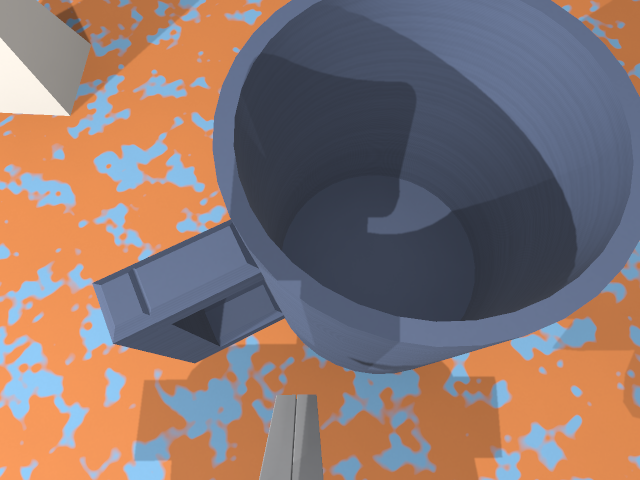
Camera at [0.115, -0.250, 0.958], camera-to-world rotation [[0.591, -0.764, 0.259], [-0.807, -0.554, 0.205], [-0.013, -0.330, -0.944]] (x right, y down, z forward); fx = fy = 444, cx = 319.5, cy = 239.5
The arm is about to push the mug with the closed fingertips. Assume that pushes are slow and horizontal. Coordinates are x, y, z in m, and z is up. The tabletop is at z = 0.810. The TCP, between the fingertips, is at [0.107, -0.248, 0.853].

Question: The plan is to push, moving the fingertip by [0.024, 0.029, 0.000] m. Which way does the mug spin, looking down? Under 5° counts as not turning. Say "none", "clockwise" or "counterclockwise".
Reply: clockwise

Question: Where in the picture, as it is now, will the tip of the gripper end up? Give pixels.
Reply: [262, 258]

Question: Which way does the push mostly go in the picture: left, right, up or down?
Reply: up

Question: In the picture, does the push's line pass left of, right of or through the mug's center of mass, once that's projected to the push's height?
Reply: Left of it
